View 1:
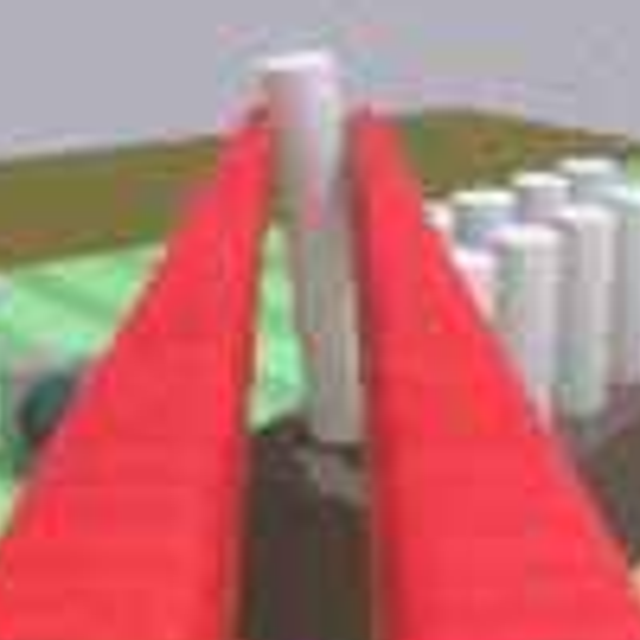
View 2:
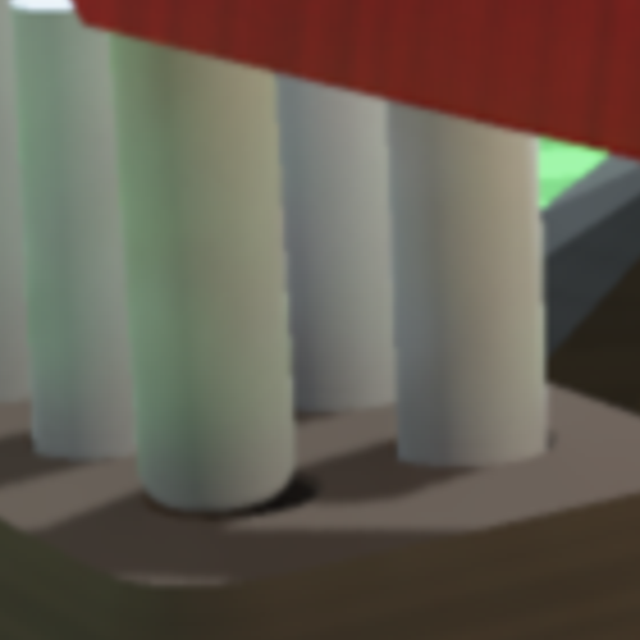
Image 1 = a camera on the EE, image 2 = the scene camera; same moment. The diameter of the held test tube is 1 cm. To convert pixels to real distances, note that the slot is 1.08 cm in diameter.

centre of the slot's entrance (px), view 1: (344, 440)
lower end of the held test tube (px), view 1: (344, 432)
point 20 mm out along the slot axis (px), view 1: (347, 308)
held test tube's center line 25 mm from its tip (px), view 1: (323, 270)
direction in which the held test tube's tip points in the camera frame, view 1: [0.12, 0.97, 0.21]
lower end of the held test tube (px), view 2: (218, 480)
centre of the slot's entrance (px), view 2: (232, 493)
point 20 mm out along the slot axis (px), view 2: (219, 188)
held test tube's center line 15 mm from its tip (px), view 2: (204, 262)
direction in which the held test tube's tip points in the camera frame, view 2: [0.00, 0.96, 0.29]
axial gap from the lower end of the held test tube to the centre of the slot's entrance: 0.8 mm
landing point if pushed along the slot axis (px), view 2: (218, 492)
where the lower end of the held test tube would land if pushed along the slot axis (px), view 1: (344, 437)
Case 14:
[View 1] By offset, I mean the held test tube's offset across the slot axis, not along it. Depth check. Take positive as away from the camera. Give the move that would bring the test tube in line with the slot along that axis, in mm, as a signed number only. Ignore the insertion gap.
-1.0
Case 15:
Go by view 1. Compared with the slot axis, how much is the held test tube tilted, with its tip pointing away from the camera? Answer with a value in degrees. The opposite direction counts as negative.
+3
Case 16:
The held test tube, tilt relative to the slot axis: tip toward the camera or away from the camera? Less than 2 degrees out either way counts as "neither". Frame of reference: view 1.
away
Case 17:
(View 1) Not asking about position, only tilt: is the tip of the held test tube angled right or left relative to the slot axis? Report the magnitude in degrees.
8 degrees right
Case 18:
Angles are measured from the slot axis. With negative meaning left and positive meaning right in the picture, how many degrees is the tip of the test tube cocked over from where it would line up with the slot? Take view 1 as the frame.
8°
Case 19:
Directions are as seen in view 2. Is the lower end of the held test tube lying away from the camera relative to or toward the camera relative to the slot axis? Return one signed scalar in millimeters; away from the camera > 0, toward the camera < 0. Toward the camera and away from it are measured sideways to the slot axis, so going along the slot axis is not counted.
+0.4
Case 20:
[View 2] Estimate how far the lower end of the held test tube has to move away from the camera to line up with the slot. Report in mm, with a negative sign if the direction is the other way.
-0.4
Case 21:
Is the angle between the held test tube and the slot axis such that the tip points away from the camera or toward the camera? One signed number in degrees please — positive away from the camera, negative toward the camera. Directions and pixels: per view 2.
+8
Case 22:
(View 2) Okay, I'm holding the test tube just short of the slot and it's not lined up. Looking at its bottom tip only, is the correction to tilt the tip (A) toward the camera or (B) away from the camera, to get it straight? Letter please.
A
